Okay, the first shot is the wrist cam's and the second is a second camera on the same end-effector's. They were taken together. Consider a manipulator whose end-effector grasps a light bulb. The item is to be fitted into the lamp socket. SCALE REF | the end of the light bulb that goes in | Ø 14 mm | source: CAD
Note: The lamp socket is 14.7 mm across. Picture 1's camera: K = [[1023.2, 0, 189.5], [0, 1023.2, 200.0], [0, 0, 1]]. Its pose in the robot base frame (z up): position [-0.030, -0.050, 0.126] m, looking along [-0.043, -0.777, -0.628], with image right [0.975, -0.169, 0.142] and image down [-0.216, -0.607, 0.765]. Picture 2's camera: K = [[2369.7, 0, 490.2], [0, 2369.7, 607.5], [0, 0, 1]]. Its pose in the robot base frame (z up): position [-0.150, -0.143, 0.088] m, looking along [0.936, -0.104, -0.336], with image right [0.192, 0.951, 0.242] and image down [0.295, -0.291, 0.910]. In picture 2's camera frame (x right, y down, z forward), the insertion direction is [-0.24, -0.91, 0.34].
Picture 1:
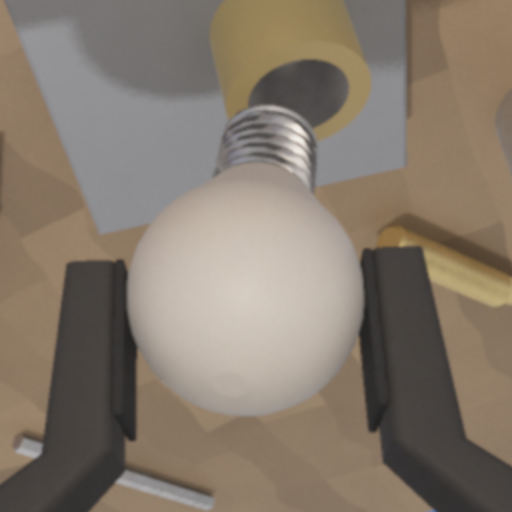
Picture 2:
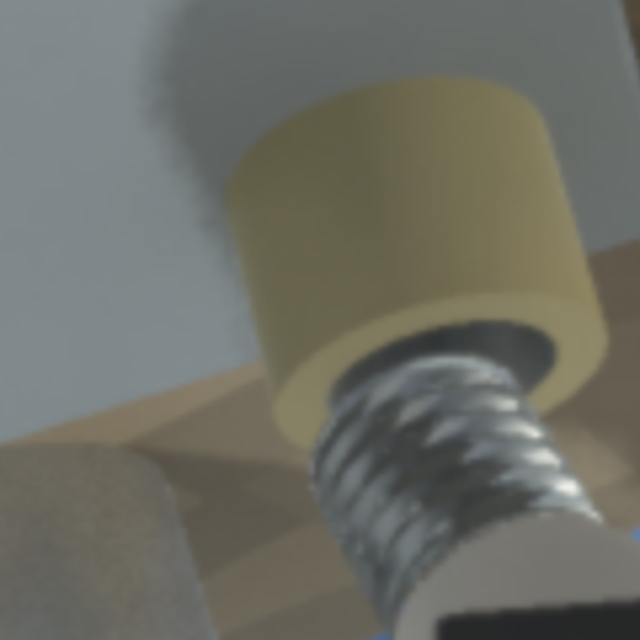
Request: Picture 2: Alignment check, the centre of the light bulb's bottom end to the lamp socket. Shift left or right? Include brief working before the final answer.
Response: Leading end at (413, 436), lamp socket at (442, 380)
Gap along the axis ≈ 5.5 mm
Pushed straight in, it lands at (391, 355)
Its miss has a component of 42.6 px left
Scale that way ≈ 16.51 px/mm
Offset = 42.6 / 16.51 = 2.6 mm
Answer: Right
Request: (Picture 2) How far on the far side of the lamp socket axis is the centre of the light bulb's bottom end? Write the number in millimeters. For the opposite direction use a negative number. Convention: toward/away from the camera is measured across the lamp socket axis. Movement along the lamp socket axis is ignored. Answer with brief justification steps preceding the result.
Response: Picture 2: leading end at (413, 436), lamp socket at (442, 380)
Picture 1: leading end at (269, 143), lamp socket at (298, 97)
Let g be the gap along the axis, d the offset away from picture 2's camera, and s the offset to the right in picture 2
s ≈ -2.6 mm
In picture 2 it looks 2.7 mm out along the axis: 0.9 g + 0.43 d = 2.7
In picture 1 it looks -5.7 mm across the axis (right is positive): 0.97 d + 0.22 s = -5.7
Solving: g = 5.5 mm, d = -5.3 mm
Answer: -5.3
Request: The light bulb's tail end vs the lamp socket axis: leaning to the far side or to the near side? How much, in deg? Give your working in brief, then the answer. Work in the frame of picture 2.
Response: If it were straight, the light bulb would be seen about 66° from end-on
It's seen about 50° from end-on
Its tail end leans 66 - 50 = 16° to the near side, so its leading end points to the far side
Answer: Near side, 16 degrees
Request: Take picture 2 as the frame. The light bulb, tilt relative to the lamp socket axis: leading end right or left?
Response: Left
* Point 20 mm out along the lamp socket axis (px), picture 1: (330, 205)
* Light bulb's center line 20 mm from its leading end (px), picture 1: (254, 235)
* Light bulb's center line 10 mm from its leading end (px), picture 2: (482, 554)
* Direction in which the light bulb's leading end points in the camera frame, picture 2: [-0.41, -0.71, 0.58]
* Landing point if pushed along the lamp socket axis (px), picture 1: (262, 115)
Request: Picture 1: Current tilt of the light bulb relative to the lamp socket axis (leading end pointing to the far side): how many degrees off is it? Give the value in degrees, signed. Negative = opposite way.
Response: 16
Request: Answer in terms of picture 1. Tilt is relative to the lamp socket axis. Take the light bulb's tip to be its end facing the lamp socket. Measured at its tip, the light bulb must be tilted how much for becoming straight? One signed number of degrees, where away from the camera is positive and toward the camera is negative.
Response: -16°
